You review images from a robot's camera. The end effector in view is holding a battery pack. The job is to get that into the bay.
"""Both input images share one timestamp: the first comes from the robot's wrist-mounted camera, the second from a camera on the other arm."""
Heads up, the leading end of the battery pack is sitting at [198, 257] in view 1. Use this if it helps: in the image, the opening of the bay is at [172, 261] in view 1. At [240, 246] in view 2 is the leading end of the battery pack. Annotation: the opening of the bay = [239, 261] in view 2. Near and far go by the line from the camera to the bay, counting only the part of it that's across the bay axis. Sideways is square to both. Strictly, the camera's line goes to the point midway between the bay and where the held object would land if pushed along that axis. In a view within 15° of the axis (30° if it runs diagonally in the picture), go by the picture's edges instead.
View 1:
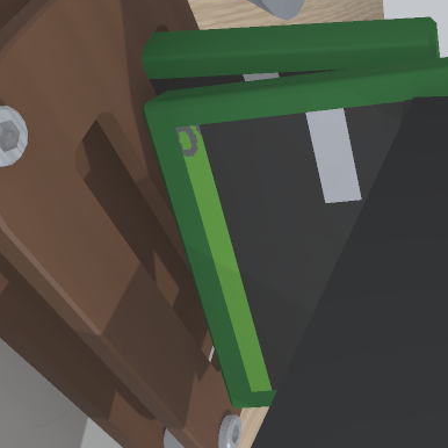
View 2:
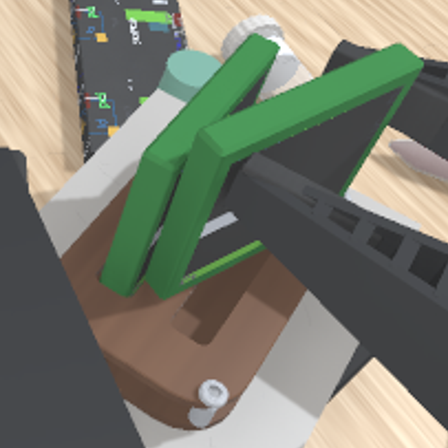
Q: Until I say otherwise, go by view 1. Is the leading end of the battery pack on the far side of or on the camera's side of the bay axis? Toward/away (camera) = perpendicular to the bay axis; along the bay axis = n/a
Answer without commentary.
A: Far side
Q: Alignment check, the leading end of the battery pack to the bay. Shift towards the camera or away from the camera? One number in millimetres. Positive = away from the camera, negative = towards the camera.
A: -2.5
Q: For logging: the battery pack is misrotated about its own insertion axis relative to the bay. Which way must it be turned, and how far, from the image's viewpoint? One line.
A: counterclockwise 24 degrees
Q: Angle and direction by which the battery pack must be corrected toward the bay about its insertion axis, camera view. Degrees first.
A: 24° counterclockwise
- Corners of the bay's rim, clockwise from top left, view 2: [266, 187], [302, 206], [206, 349], [167, 324]
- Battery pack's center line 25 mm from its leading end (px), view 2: [270, 186]
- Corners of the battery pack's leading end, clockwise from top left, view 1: [141, 109], [163, 97], [244, 377], [230, 403]
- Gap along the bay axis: 3.2 mm
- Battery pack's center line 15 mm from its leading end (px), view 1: [284, 250]
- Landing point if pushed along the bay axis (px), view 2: [236, 254]
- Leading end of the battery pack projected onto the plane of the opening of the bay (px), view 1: [180, 258]
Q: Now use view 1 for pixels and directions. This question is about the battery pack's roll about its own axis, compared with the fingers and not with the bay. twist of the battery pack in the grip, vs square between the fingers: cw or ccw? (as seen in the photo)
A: cw
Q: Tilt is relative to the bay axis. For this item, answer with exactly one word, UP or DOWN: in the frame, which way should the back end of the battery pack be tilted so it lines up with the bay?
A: DOWN
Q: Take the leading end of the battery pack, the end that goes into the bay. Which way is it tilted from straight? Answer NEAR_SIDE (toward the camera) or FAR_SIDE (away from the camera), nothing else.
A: FAR_SIDE
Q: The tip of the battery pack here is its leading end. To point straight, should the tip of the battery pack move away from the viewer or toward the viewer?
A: toward
